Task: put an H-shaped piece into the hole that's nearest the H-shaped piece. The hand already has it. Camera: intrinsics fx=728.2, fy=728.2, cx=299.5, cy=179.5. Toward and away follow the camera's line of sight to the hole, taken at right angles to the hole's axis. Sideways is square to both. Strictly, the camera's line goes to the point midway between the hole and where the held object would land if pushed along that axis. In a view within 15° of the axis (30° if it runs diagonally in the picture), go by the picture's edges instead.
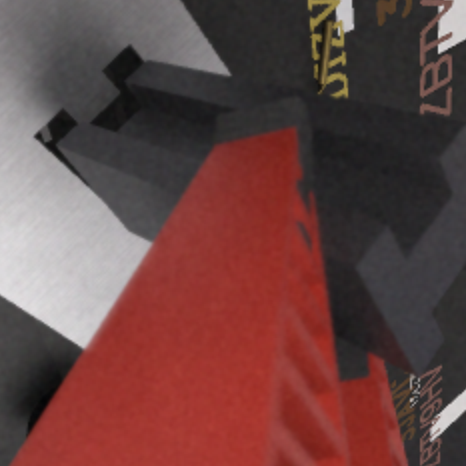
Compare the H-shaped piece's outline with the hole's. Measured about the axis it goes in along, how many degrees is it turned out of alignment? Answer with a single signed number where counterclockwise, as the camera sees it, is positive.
-6.7 degrees
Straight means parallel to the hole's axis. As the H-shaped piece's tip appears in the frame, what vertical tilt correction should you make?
Tip tilted up
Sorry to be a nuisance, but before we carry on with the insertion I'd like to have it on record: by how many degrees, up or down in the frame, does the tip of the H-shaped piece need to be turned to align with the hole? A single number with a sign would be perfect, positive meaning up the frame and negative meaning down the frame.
+10.2°
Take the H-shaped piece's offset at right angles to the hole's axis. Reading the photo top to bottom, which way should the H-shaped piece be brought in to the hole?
Toward the top
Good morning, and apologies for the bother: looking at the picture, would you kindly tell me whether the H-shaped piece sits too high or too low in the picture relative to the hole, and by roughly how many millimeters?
Too low, by 0.8 mm
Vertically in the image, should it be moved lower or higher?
Higher
